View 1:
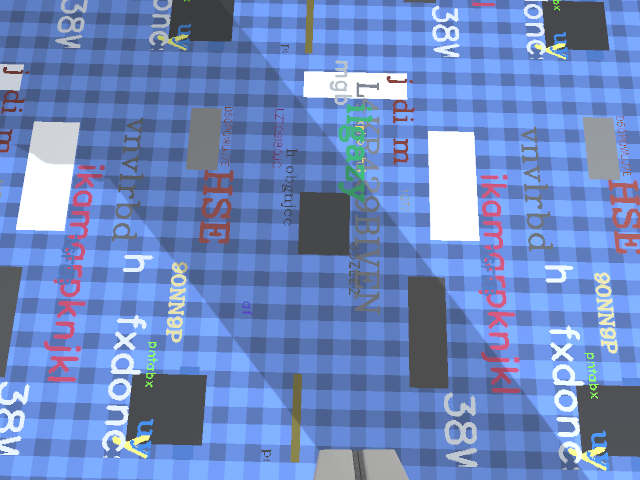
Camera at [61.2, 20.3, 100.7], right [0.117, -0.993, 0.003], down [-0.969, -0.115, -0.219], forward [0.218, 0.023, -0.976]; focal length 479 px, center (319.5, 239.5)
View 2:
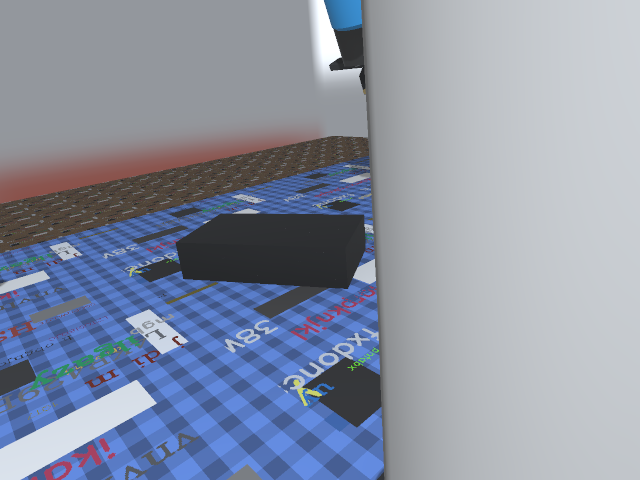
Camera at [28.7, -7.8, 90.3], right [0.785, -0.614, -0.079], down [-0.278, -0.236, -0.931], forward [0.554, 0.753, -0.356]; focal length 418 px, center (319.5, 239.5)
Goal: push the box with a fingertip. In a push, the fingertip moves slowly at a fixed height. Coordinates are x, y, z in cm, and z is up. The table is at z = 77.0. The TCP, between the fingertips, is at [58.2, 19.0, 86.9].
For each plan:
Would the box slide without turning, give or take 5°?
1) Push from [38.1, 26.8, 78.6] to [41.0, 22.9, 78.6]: Yes
